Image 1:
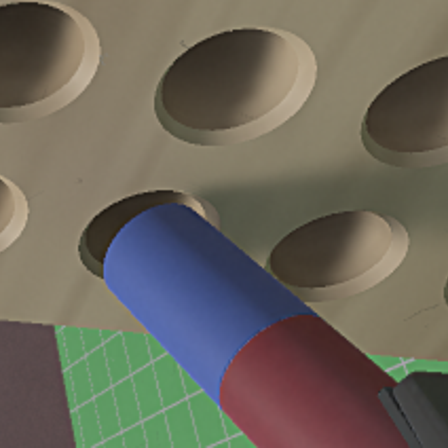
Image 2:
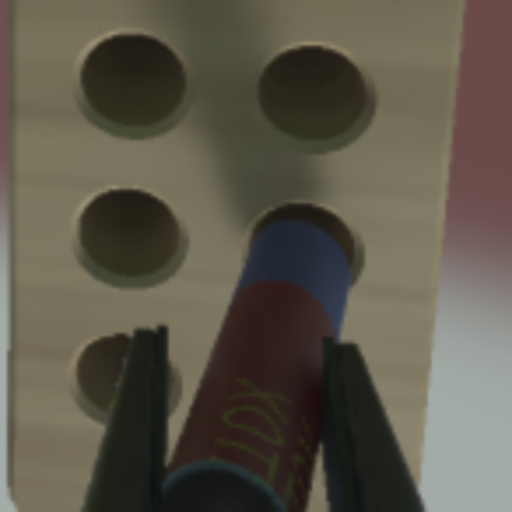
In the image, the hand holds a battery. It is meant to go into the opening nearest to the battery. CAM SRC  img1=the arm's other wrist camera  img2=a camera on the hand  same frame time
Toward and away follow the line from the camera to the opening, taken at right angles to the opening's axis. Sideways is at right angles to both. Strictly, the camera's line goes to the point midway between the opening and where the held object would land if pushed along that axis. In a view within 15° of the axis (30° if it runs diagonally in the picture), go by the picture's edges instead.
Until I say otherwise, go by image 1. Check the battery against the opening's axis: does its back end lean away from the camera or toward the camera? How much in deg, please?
toward, 1°
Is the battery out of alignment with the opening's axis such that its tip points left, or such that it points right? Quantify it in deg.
left, 19°
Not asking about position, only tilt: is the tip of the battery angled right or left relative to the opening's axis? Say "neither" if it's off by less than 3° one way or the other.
left
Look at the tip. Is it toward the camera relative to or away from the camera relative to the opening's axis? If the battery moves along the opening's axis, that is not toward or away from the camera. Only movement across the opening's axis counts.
toward
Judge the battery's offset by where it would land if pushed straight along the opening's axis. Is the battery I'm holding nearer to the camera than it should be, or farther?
It's nearer than it should be.
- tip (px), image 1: [151, 249]
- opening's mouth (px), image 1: [149, 239]
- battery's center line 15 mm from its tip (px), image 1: [284, 376]
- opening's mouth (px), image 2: [302, 253]
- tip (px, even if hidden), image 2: [299, 269]
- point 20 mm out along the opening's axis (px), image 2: [321, 405]
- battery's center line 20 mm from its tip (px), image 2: [271, 367]
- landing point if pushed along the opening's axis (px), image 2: [297, 259]
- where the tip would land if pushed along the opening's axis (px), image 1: [144, 234]
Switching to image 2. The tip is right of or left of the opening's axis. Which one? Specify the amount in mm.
left, 0.6 mm
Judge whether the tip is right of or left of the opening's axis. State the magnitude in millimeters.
left, 0.6 mm
